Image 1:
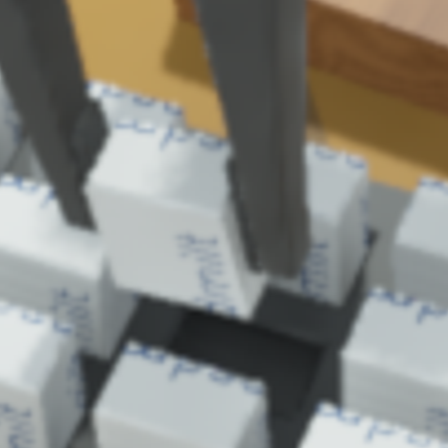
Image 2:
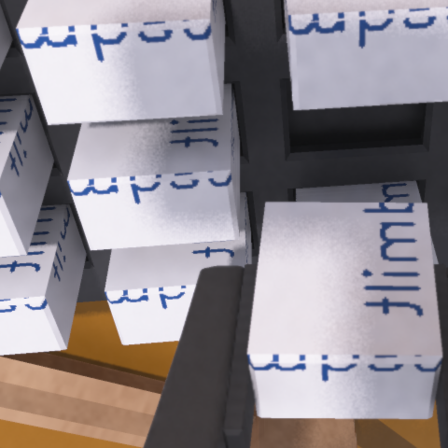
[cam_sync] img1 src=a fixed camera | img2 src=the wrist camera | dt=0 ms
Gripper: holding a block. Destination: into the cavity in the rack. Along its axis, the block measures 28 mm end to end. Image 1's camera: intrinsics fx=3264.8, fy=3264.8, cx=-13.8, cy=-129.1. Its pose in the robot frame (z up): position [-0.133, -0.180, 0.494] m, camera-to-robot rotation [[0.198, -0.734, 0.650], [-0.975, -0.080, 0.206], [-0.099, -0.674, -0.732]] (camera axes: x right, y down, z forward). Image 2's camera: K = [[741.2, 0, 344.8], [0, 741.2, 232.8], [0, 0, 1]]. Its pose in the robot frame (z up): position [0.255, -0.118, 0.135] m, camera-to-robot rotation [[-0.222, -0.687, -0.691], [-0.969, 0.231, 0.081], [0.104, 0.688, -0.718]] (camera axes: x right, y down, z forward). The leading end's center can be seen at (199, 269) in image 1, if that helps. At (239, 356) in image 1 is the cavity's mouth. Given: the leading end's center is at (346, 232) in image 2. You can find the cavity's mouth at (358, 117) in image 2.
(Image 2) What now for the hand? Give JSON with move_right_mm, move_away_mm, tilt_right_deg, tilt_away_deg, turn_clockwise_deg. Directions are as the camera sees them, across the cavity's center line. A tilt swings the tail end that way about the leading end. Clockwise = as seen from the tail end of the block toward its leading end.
{"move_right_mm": 5.3, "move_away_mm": -1.9, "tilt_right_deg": 7, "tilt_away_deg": -1, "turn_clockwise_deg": 0}
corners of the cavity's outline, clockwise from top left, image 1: (189, 300), (324, 342), (291, 415), (155, 371)
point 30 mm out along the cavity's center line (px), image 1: (232, 253)
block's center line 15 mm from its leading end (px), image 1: (183, 214)
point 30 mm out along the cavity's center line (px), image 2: (381, 233)
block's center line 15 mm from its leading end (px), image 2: (345, 309)
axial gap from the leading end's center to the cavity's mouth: 0.0267 m
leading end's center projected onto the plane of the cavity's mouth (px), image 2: (330, 131)
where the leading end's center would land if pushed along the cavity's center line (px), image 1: (207, 360)
